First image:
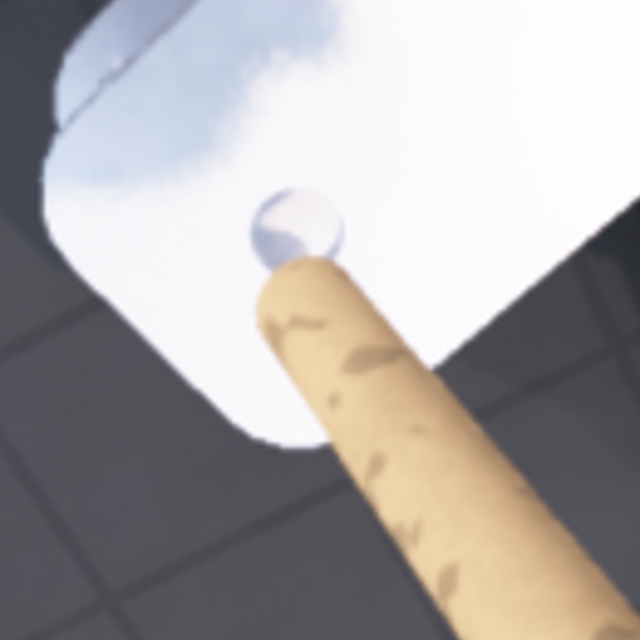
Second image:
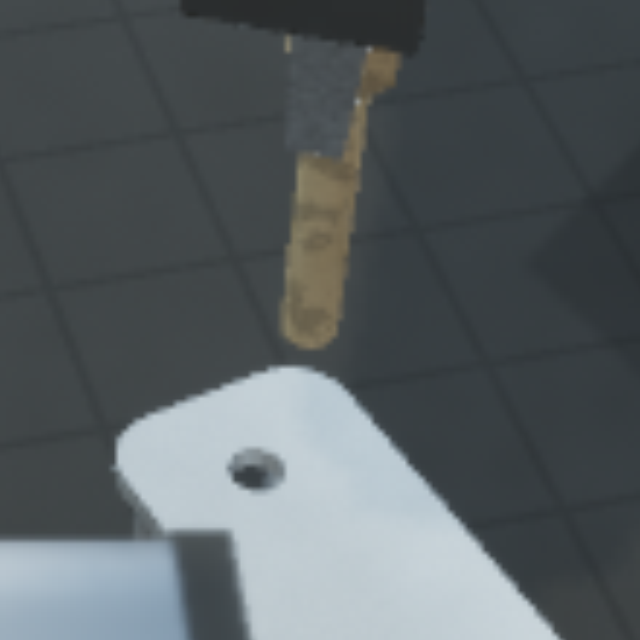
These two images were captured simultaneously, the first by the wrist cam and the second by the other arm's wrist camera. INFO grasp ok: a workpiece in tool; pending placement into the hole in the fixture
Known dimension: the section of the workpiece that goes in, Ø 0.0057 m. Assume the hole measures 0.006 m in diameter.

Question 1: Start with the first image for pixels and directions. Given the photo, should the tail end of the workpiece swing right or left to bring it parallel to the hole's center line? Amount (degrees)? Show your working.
Leading end at (307, 307)
30 mm back along its center line: (515, 586)
If it were straight, that would be at (374, 592)
The difference has a component of 139.2 px right
At about 26.64 px/mm, that's 139.2 / 26.64 = 5.2 mm
Its tail end leans asin(5.2 / 30) = 10° that way, so its leading end points left
Answer: left, 10 degrees

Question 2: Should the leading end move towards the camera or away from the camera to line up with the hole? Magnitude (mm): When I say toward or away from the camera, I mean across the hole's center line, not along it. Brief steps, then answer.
The first image: leading end at (307, 307), hole at (297, 233)
The second image: leading end at (309, 324), hole at (257, 469)
Let g be the gap along the axis, d the offset away from the first image's camera, and s the offset to the right in the first image
s ≈ -0.5 mm
In the first image it looks 3.8 mm out along the axis: 0.33 g + 0.95 d + 0.01 s = 3.8
In the second image it looks 15.1 mm out along the axis: 0.68 g - 0.13 d - 0.72 s = 15.1
Solving: g = 21.0 mm, d = -3.3 mm
Answer: away, 3.3 mm

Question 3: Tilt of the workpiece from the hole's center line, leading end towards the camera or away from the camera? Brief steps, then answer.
Leading end at (307, 307)
30 mm back along its center line: (515, 586)
If it were straight, that would be at (374, 592)
The difference has a component of 33.5 px away from the camera
At about 22.83 px/mm, that's 33.5 / 22.83 = 1.5 mm
Its tail end leans asin(1.5 / 30) = 3° that way, so its leading end points towards the camera
Answer: towards
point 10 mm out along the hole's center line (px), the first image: (311, 288)
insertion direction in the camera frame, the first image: [-0.07, -0.47, 0.88]
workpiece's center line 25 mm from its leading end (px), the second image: (328, 172)
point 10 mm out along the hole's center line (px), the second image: (266, 404)
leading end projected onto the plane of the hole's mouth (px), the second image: (287, 467)
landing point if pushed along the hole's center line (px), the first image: (278, 186)

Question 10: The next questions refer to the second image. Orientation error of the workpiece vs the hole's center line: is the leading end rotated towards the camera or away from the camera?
away
